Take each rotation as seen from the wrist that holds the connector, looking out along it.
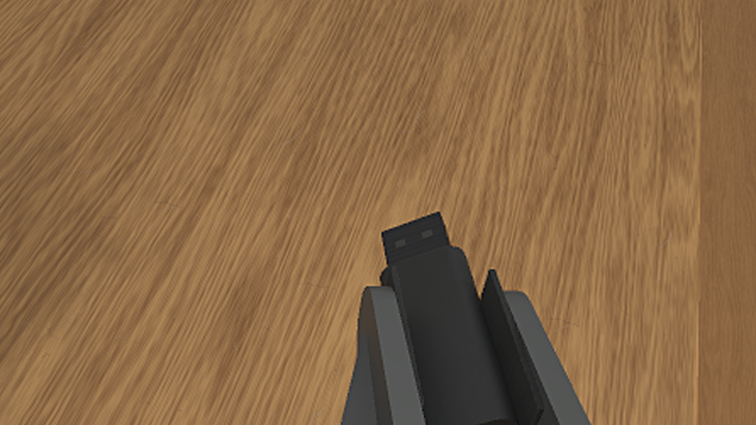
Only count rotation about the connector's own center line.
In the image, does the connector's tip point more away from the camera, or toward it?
away
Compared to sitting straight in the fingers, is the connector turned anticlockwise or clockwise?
anticlockwise
